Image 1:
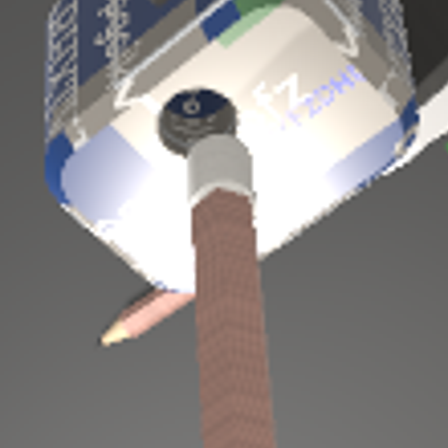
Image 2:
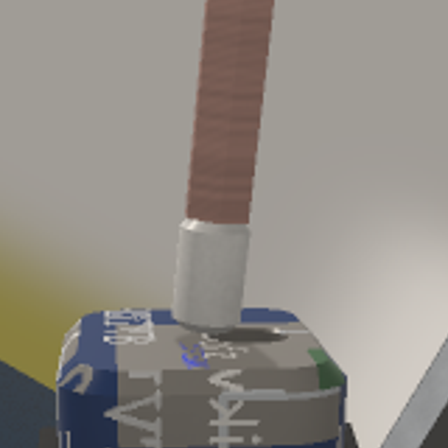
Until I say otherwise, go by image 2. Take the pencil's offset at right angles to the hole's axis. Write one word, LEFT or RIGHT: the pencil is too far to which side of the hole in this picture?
LEFT
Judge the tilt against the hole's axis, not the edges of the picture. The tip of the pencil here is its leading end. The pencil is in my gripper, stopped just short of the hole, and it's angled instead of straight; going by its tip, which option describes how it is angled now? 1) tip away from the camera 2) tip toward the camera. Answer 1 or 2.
1
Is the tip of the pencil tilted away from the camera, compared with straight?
Yes
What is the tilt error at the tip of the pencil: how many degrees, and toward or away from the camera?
4° away from the camera
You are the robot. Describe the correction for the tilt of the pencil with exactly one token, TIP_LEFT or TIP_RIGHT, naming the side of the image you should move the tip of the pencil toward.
TIP_RIGHT
